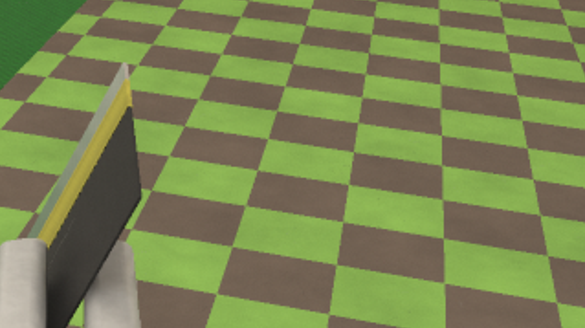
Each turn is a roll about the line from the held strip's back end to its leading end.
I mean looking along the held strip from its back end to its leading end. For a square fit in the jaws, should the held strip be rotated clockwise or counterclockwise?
counterclockwise
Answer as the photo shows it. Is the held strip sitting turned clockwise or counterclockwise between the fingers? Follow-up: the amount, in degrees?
26° clockwise
